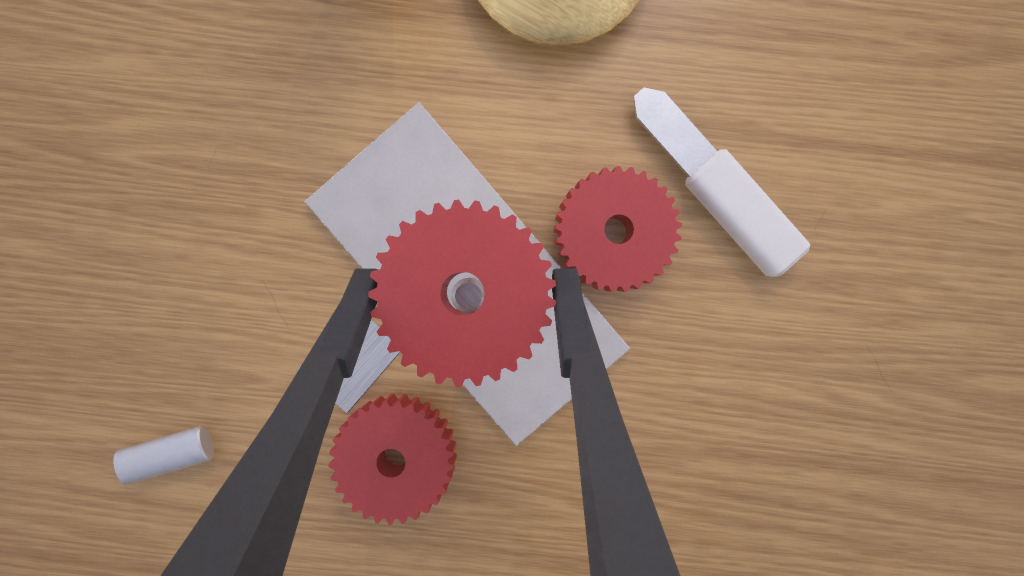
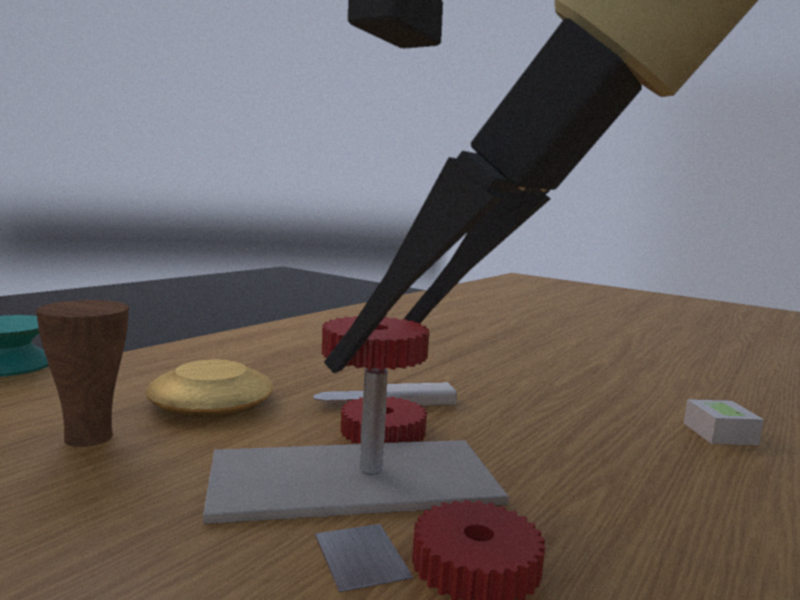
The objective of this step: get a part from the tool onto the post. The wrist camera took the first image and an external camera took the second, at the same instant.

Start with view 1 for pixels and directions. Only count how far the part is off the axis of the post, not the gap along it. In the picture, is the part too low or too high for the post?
It's too high in the picture.

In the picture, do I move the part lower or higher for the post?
Move it lower in the picture.
